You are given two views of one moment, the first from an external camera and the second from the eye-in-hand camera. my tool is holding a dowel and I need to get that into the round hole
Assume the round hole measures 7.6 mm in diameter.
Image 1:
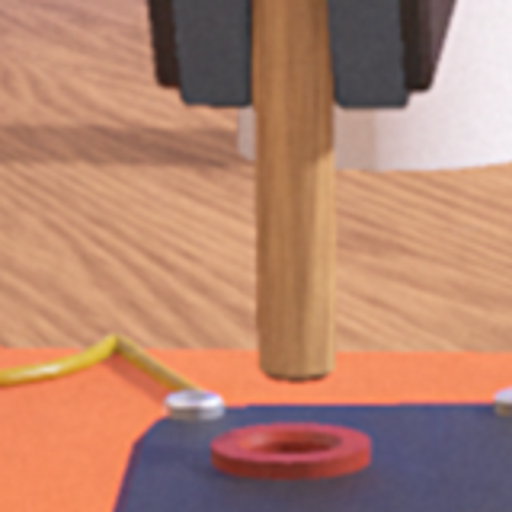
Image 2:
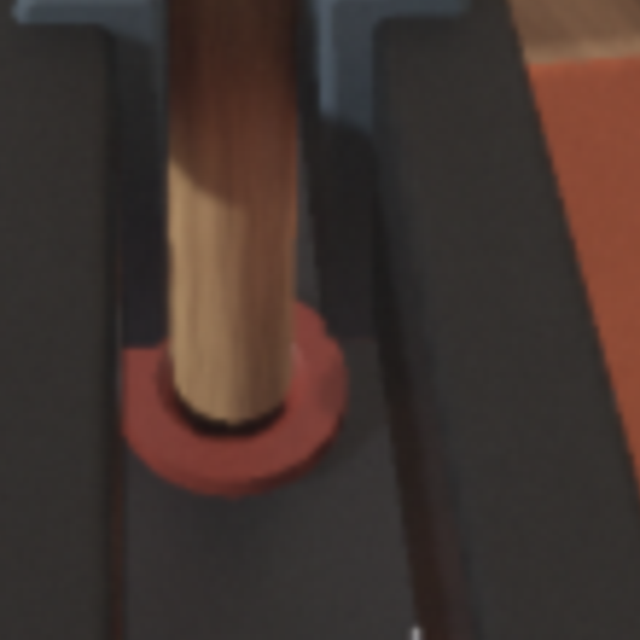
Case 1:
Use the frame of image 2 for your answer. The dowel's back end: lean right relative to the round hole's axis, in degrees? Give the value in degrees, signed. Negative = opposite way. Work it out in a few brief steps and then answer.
Tip at (233, 377)
20 mm back along its center line: (231, 153)
If it were straight, that would be at (233, 149)
The difference has a component of 1.3 px left
At about 18.46 px/mm, that's 1.3 / 18.46 = 0.1 mm
Its back end leans asin(0.1 / 20) = 0° that way
Answer: 0

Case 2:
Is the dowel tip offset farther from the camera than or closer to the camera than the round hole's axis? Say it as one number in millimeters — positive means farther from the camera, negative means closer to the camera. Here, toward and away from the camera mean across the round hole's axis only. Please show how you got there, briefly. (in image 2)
Image 2: tip at (233, 377), round hole at (231, 377)
Image 1: tip at (297, 377), round hole at (290, 442)
Let g be the gap along the axis, d the offset away from image 2's camera, and s the offset to the right in image 2
s ≈ 0.1 mm
In image 2 it looks 0.0 mm out along the axis: 0.58 g + 0.81 d = 0.0
In image 1 it looks 5.7 mm out along the axis: 0.97 g - 0.23 d + 0.05 s = 5.7
Solving: g = 5.0 mm, d = -3.6 mm
Answer: -3.6

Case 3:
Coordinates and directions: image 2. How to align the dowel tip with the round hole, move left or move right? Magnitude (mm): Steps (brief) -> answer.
Tip at (233, 377), round hole at (231, 377)
Gap along the axis ≈ 5.1 mm
Pushed straight in, it lands at (233, 429)
Its miss has a component of 2.3 px right
Scale that way ≈ 16.69 px/mm
Offset = 2.3 / 16.69 = 0.1 mm
Answer: 0.1 mm left
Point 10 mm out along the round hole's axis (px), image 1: (288, 330)
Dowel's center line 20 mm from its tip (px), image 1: (294, 151)
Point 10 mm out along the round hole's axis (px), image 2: (230, 272)
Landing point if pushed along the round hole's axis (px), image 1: (297, 432)
